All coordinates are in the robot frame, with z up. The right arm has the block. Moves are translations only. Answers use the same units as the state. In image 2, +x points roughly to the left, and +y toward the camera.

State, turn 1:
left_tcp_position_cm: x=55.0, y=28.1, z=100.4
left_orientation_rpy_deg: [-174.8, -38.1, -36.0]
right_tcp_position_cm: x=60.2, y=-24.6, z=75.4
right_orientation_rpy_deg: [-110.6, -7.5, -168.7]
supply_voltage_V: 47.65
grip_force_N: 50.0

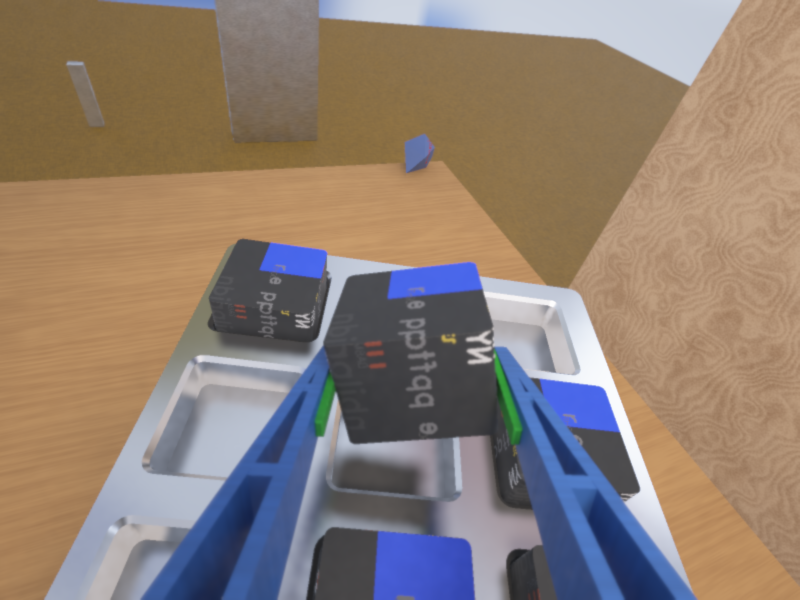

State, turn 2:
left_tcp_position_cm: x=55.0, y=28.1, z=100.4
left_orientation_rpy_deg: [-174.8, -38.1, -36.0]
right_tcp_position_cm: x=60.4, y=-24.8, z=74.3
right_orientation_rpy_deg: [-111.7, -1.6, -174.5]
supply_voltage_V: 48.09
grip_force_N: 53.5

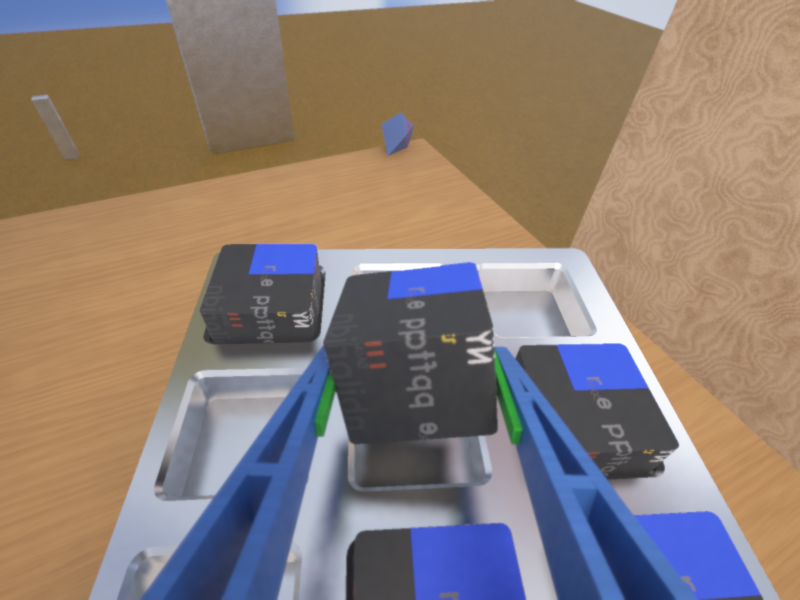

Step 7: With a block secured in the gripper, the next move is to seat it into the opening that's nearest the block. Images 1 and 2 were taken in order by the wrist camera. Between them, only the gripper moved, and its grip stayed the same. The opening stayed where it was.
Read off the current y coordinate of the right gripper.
-24.8
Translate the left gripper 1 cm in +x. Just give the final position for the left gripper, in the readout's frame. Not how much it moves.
x=56.0, y=28.1, z=100.4
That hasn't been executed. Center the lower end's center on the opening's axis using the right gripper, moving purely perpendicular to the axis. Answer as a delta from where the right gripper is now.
x=0.1, y=-0.1, z=0.0
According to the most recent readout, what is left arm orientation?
[-174.8, -38.1, -36.0]
